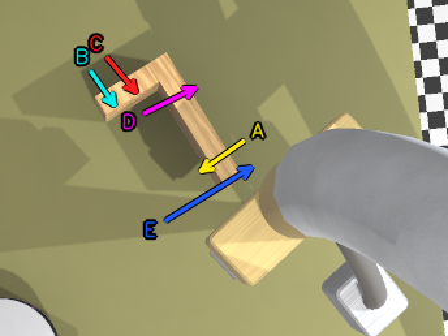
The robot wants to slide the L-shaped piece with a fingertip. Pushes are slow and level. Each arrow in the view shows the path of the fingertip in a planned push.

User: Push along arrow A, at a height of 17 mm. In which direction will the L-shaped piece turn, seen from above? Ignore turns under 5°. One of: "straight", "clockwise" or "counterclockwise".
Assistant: clockwise
